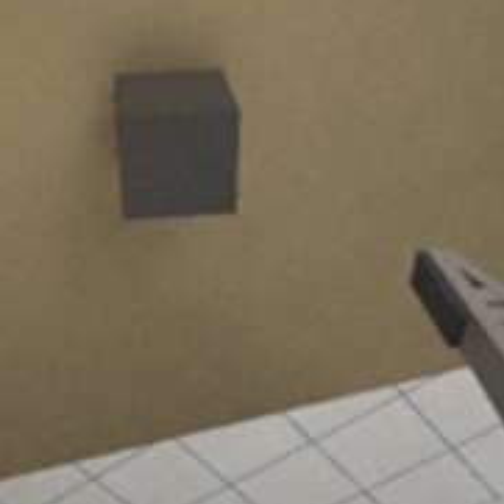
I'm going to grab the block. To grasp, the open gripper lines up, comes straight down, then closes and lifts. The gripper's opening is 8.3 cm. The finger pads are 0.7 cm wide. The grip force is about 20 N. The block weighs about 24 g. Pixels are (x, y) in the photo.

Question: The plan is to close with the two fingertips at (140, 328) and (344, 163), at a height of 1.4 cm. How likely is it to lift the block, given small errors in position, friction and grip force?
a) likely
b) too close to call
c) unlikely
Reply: c
